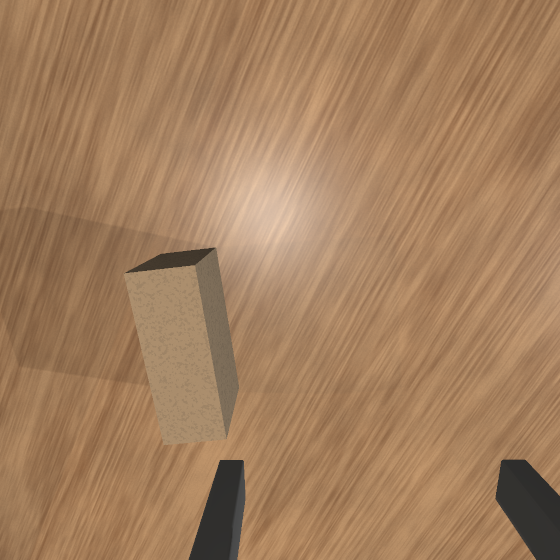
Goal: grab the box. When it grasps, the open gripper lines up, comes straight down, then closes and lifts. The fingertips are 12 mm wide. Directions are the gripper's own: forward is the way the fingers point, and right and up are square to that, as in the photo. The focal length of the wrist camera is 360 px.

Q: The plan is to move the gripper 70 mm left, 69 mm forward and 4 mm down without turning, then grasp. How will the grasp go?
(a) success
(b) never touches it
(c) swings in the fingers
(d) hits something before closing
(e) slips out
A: b

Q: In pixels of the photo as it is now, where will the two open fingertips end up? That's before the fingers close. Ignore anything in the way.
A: (103, 364) and (244, 363)

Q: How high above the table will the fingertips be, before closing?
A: 50 mm
